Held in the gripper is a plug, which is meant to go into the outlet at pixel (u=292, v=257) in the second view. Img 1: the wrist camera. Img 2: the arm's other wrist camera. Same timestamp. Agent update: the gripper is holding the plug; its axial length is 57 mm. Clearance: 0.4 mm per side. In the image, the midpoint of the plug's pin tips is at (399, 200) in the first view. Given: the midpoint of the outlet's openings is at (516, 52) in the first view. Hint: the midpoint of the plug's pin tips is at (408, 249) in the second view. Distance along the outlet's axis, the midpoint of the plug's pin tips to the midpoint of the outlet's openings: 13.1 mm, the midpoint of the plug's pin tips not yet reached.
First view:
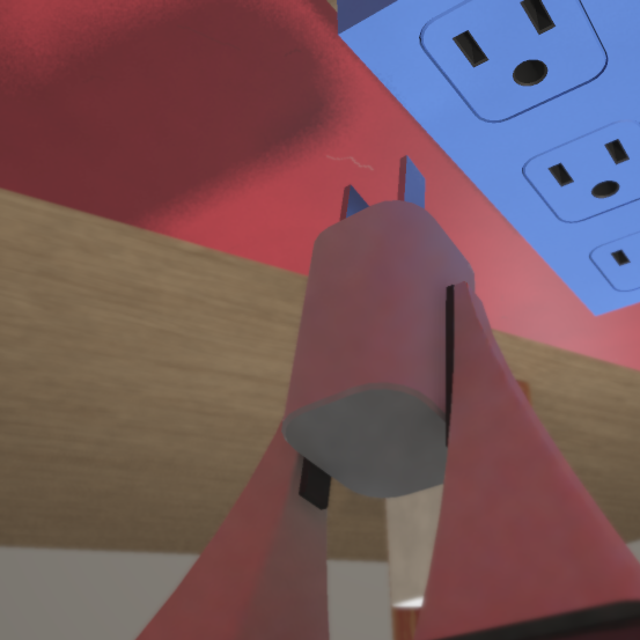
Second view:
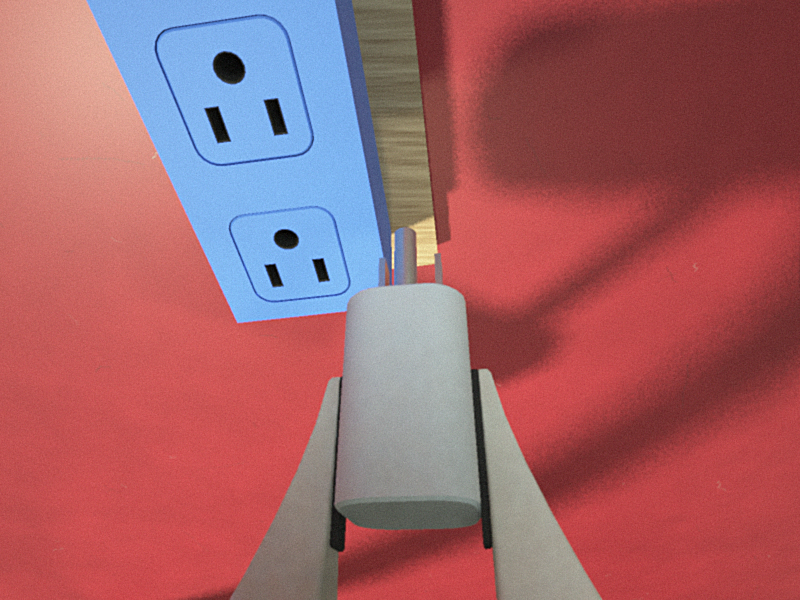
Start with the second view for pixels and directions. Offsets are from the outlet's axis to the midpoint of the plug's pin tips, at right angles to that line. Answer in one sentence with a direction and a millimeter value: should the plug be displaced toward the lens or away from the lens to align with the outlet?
It should be displaced 16 mm away from the lens.
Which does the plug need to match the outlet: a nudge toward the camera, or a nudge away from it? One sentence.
It needs a nudge away from the camera.
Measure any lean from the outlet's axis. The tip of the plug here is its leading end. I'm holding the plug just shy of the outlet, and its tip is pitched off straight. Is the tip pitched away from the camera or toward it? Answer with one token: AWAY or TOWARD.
TOWARD
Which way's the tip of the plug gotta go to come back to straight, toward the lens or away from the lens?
Away
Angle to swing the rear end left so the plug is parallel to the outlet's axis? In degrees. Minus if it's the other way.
1
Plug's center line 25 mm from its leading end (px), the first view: (393, 292)
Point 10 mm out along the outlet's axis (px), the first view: (524, 95)
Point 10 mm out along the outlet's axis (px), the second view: (287, 282)
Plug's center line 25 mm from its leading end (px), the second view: (409, 348)
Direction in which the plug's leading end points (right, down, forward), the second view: [0.00, -0.85, 0.53]
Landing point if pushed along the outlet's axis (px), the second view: (406, 216)
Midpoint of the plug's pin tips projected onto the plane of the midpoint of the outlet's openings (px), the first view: (395, 147)
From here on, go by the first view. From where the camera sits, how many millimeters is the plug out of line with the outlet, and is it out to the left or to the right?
25 mm, to the left
